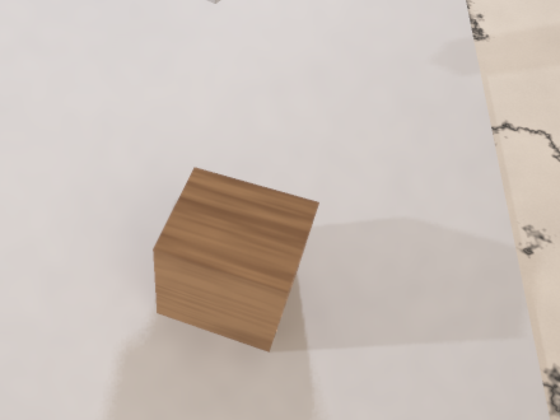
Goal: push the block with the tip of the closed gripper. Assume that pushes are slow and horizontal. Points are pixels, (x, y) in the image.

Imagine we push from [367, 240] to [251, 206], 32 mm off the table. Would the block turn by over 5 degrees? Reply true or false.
true
